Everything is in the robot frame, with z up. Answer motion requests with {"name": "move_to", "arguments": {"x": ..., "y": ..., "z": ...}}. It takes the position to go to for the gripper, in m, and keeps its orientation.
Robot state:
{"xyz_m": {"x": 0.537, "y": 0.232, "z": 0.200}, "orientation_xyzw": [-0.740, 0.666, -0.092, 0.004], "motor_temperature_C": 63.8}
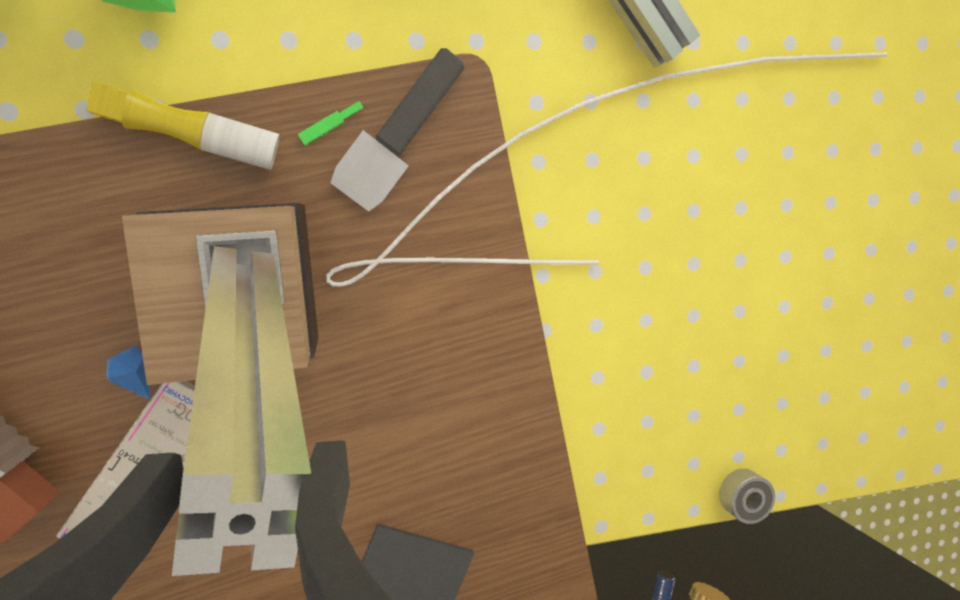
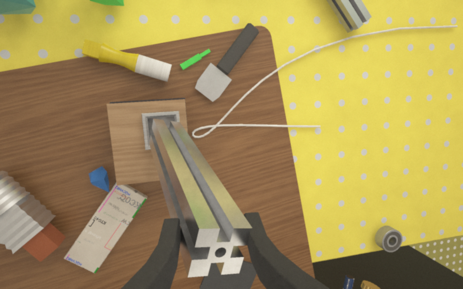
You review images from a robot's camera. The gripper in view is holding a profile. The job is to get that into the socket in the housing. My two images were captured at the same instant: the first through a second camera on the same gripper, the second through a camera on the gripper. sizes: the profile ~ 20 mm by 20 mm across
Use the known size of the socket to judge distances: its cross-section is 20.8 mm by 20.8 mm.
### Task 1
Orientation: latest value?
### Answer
[-0.740, 0.666, -0.092, 0.004]

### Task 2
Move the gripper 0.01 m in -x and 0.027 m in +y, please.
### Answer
{"name": "move_to", "arguments": {"x": 0.527, "y": 0.259, "z": 0.200}}
